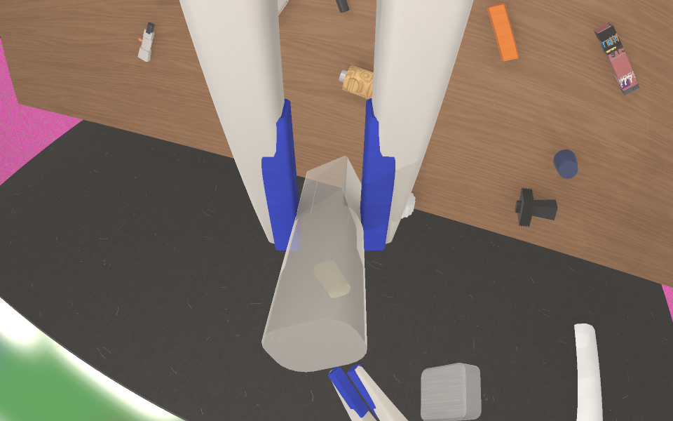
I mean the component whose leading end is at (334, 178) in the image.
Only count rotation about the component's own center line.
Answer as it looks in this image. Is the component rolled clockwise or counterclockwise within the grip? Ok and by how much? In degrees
25.8 deg counterclockwise
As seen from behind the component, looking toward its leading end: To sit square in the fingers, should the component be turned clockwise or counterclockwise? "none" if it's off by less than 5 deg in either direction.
clockwise
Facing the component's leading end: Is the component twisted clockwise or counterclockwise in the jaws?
clockwise
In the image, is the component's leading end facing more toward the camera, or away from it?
away
